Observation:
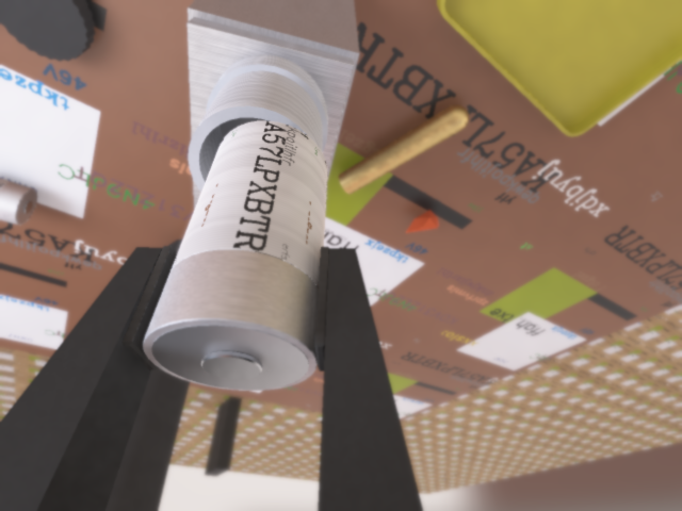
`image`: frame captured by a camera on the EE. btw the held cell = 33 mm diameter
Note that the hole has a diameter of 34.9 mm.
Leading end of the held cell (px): (273, 170)
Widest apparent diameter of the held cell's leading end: 112 px
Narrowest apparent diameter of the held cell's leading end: 87 px
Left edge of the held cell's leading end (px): (217, 154)
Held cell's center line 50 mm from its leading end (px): (243, 313)
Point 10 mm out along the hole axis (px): (251, 189)
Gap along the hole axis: 4.0 mm
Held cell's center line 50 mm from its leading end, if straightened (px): (247, 296)
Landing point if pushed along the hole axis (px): (274, 163)
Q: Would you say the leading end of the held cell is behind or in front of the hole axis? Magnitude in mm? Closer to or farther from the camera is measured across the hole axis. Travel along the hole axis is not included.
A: In front, 4.7 mm
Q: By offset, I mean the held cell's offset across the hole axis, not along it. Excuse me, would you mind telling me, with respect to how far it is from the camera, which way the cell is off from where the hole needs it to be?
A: Too near the camera
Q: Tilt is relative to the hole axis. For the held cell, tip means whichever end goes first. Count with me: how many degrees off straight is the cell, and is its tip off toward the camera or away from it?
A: 7 degrees, toward the camera.
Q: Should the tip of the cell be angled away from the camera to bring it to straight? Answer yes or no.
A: yes
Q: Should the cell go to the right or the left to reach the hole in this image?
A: The left
